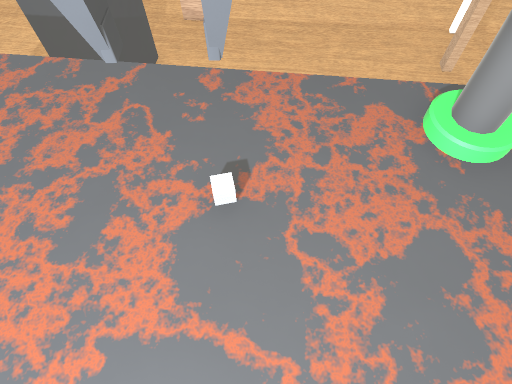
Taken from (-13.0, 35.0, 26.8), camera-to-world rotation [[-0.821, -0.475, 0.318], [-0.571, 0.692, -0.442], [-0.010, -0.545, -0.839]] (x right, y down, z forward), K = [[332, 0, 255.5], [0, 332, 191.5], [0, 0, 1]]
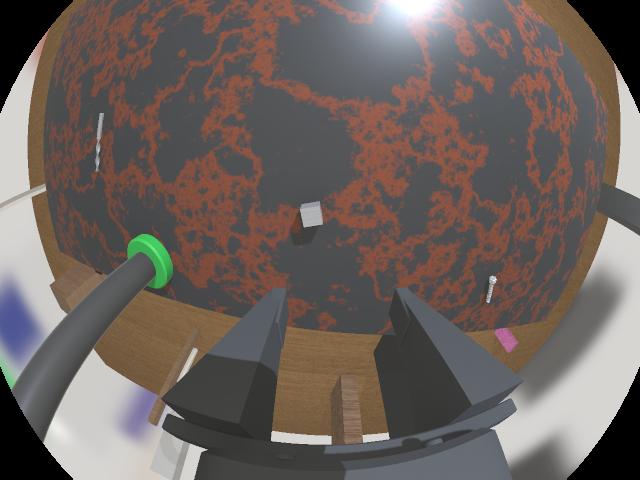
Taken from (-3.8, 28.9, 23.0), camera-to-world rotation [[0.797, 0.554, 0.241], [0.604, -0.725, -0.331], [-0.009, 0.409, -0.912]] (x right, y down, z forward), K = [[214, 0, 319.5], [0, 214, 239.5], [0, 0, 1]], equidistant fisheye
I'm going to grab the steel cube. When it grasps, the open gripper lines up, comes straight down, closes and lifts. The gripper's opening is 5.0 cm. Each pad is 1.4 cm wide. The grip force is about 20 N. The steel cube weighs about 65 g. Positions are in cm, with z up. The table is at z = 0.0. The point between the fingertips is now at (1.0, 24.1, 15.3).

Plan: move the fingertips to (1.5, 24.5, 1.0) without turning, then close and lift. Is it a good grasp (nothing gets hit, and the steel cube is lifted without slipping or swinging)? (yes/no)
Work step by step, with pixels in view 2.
Open fingertips: (313, 212) and (359, 213)
Their height above the table: 1.0 cm
Way in: a finger hits the steel cube at (312, 222).
Answer: no

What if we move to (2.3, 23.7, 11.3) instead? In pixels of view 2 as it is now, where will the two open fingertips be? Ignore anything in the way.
(309, 276) and (384, 276)

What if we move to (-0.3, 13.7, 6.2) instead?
(238, 296) and (284, 299)
